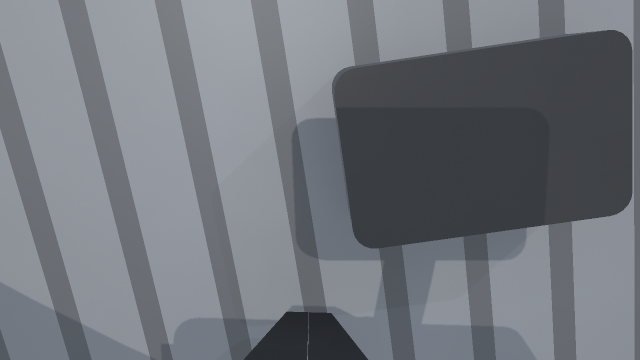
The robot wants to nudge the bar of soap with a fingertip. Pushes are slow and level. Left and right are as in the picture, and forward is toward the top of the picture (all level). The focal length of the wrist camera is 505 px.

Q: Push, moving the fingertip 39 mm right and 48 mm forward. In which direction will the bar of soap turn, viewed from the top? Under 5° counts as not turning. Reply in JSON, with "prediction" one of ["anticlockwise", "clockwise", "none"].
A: {"prediction": "clockwise"}

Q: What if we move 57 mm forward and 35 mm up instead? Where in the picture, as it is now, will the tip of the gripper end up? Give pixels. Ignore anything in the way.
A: [305, 178]
